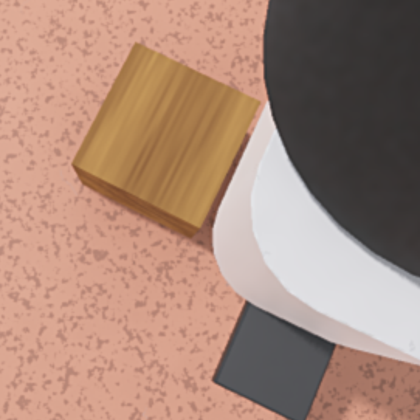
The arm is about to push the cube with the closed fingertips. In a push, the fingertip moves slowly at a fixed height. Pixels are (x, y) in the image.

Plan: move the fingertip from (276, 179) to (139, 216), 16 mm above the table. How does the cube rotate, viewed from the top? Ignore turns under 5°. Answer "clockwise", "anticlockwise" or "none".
clockwise
